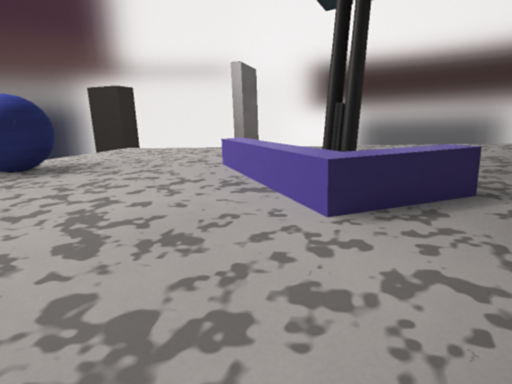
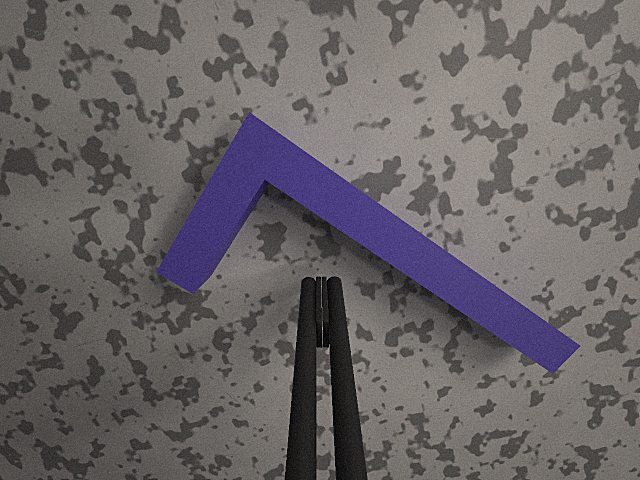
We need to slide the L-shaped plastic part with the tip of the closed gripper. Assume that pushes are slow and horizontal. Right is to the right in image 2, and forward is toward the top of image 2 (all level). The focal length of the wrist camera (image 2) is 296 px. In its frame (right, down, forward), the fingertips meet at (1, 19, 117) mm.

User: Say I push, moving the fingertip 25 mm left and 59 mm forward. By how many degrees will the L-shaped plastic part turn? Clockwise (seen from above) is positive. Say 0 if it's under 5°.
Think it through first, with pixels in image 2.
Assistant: The push goes from (321, 288) to (250, 128).
In image 2, it goes mostly up.
The center of mass is at (362, 243).
The push's line passes left of the center of mass.
Pushing up, left of the center of mass, turns it clockwise.
Answer: 13

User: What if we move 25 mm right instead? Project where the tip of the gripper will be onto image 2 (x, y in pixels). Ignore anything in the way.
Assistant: (384, 288)

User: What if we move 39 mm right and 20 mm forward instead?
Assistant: (425, 239)
